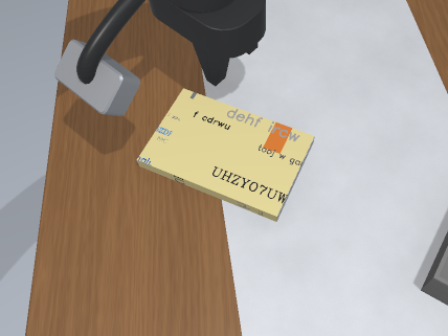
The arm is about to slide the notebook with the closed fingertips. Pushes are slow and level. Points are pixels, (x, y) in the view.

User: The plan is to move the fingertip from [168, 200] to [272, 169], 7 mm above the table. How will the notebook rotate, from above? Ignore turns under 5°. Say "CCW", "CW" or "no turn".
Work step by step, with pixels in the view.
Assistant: In the view, it goes mostly right.
The center of mass is at [227, 151].
The push's line passes below the center of mass.
Pushing right, below the center of mass, turns it counterclockwise.
Answer: CCW
